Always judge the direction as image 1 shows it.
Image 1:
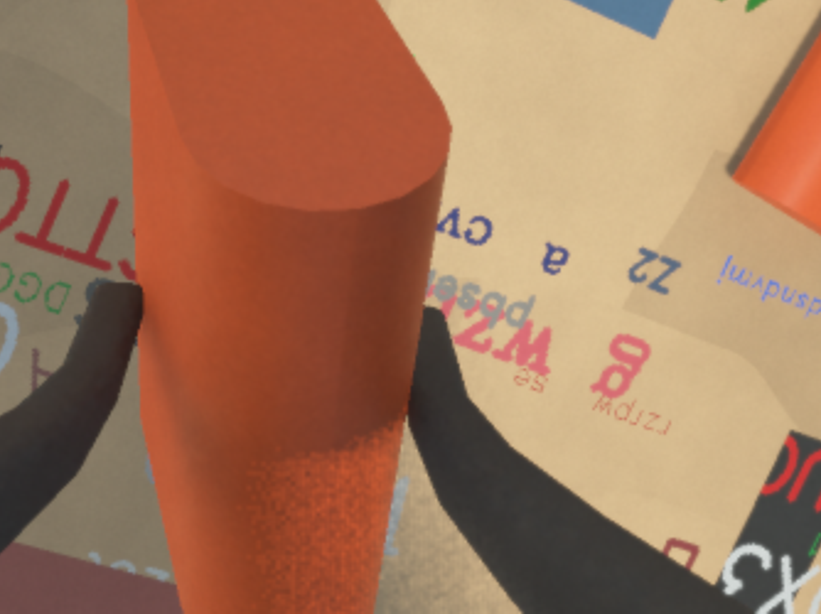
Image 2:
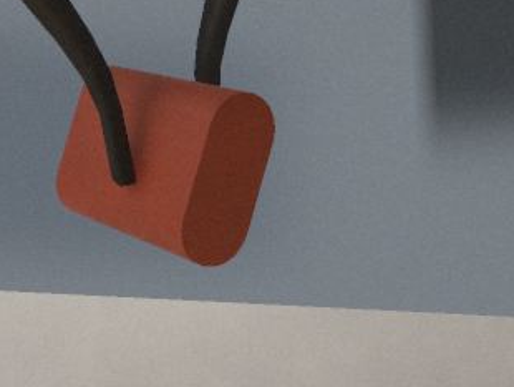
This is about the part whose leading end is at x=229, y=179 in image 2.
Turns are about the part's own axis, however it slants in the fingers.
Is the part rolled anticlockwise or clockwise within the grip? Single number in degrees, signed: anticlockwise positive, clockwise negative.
18
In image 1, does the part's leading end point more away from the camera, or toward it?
away
